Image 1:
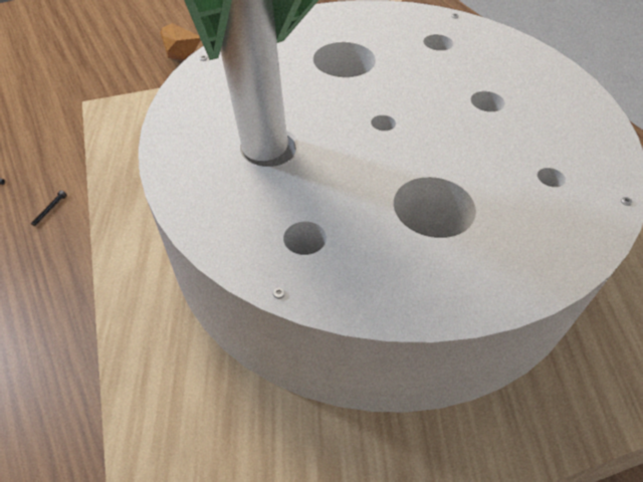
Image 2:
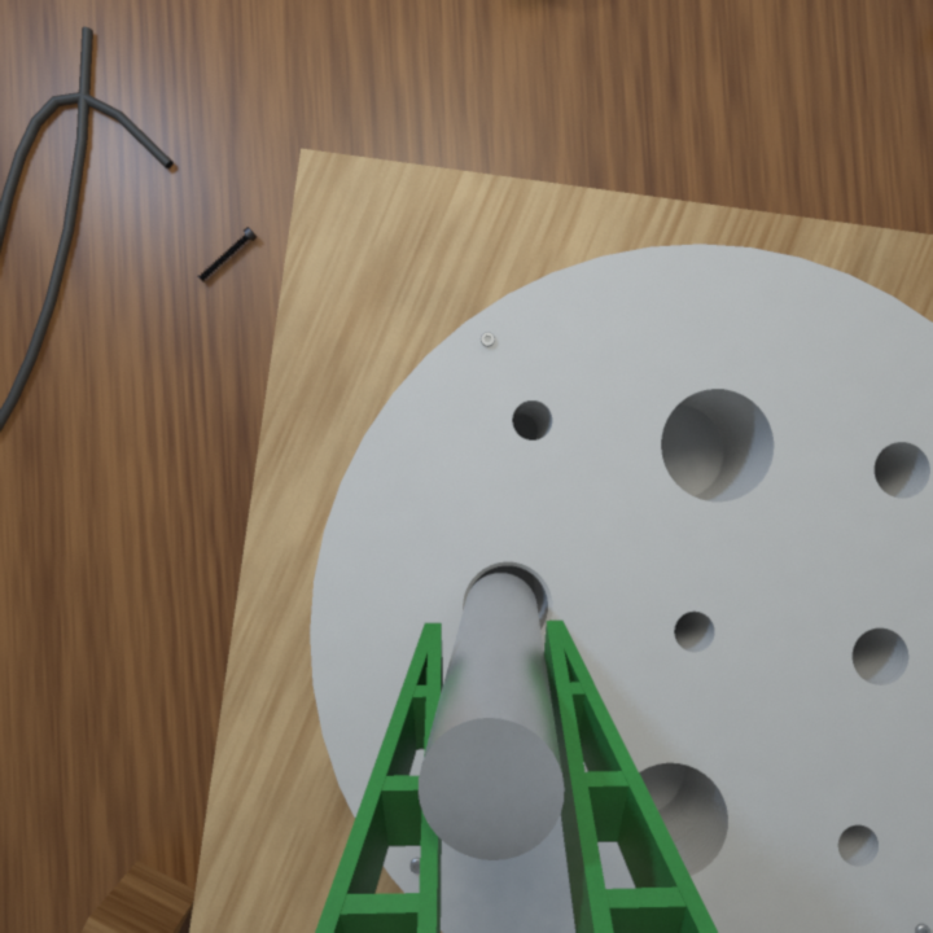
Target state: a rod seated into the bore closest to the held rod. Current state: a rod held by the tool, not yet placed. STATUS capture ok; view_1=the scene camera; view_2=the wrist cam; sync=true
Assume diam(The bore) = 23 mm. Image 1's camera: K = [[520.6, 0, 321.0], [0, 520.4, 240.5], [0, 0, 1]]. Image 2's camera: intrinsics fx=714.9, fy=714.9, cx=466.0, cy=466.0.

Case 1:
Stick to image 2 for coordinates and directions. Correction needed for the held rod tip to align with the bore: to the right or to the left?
right
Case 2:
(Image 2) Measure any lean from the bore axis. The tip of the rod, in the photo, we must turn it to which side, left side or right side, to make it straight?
left
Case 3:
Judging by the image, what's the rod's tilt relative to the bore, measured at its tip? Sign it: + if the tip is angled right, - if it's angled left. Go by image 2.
4°
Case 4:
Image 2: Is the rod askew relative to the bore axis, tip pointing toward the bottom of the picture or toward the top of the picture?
up
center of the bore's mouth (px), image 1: (269, 146)
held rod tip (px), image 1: (264, 143)
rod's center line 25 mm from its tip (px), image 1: (257, 97)
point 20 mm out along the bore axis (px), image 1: (265, 108)
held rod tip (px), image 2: (501, 608)
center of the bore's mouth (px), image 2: (507, 606)
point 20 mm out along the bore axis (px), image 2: (513, 620)
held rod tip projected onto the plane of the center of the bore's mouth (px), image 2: (500, 607)
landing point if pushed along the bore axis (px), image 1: (265, 147)
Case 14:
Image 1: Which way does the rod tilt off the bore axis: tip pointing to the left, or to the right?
right
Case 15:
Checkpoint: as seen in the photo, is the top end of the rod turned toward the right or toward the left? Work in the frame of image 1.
left
